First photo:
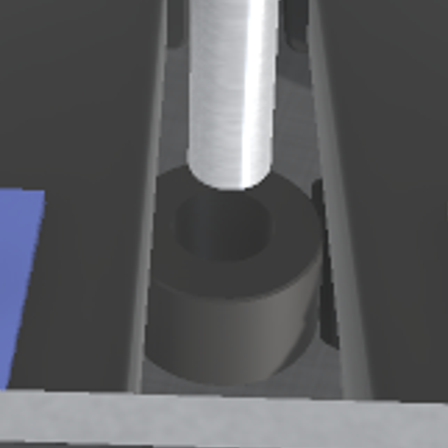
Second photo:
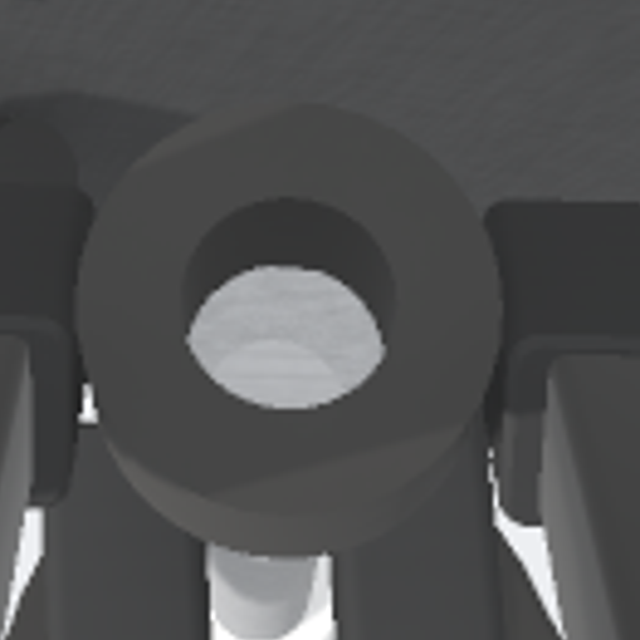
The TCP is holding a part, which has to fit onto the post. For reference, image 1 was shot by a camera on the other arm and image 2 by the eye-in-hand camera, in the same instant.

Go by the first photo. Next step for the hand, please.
It's lined up and straight, so guide it straight on.
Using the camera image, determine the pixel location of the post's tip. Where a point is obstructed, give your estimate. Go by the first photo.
(229, 161)
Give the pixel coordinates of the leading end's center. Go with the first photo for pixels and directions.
(222, 224)
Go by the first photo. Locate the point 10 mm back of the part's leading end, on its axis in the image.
(221, 296)
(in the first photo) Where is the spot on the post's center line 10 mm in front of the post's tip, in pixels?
(226, 237)
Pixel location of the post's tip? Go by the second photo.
(273, 411)
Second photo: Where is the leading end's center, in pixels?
(284, 361)
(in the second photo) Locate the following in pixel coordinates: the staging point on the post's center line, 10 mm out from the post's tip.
(277, 366)
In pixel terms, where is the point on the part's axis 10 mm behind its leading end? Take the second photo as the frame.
(287, 309)
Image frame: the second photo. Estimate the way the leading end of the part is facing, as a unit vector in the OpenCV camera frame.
[0.02, 0.38, 0.92]
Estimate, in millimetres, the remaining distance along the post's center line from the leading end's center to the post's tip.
8.9 mm
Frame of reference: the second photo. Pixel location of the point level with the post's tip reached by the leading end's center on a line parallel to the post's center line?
(280, 401)
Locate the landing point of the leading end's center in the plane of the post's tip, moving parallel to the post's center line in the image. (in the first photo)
(225, 157)
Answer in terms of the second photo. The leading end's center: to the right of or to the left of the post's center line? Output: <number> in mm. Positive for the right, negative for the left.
+0.4
